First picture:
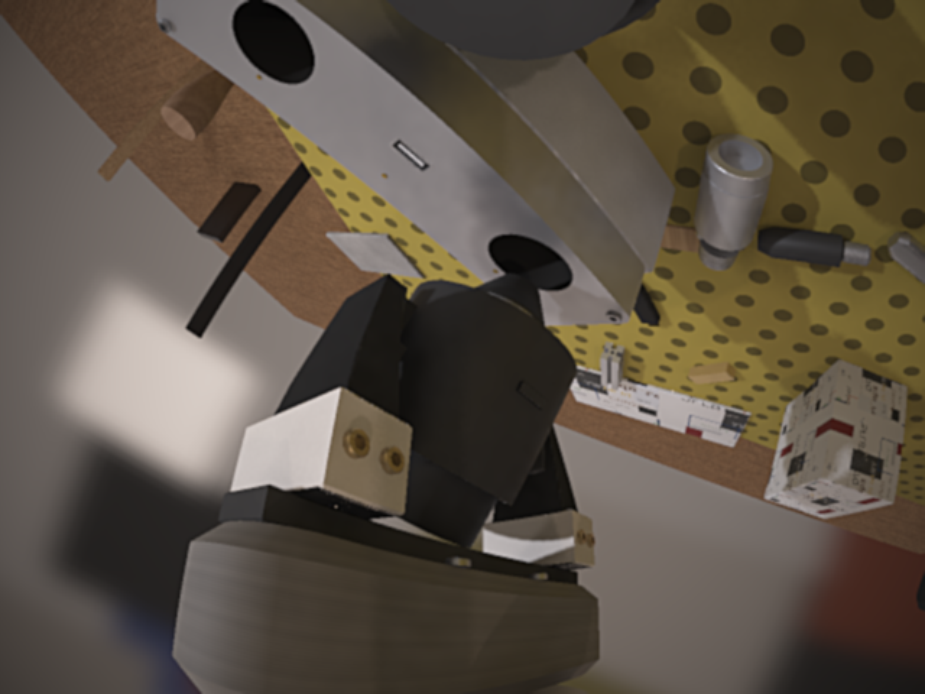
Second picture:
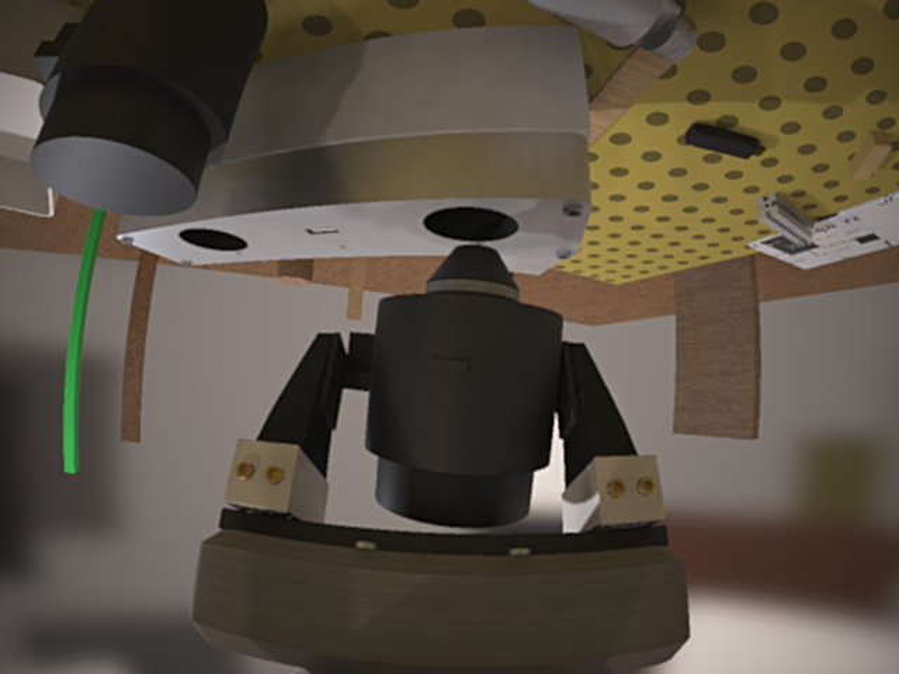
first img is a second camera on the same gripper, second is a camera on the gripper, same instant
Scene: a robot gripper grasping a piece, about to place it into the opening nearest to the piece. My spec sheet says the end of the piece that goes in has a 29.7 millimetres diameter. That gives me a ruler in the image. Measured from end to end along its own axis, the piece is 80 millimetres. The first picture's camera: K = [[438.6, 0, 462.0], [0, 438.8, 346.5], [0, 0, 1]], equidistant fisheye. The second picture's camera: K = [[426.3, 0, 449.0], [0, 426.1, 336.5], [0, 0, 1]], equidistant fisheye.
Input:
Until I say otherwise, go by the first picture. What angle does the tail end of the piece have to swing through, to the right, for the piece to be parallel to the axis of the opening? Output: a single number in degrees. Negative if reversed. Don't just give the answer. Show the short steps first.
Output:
Leading end at (520, 287)
50 mm back along its center line: (447, 418)
If it were straight, that would be at (454, 422)
The difference has a component of 7.8 px to the left
At about 3.31 px/mm, that's 7.8 / 3.31 = 2.4 mm
Its tail end leans asin(2.4 / 50) = 3° that way, so its leading end points to the right
So: 3
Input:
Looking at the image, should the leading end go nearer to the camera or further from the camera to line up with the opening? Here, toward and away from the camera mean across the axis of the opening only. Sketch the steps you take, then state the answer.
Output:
The first picture: leading end at (520, 287), opening at (529, 264)
The second picture: leading end at (476, 251), opening at (470, 226)
Let g be the gap along the axis, d the offset away from the first picture's camera, and s the offset to the right in the first picture
s ≈ 0.6 mm
In the first picture it looks 8.2 mm out along the axis: 0.87 g + 0.5 d = 8.2
In the second picture it looks 2.2 mm across the axis (right is positive): 0.68 d + 0.73 s = 2.2
Solving: g = 7.9 mm, d = 2.6 mm
So: Nearer
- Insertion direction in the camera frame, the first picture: [0.44, -0.85, 0.28]
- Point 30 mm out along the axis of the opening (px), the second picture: (465, 317)
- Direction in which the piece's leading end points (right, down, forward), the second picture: [0.09, -0.99, 0.08]
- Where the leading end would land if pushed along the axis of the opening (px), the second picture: (477, 228)
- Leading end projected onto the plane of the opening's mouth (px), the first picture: (529, 268)
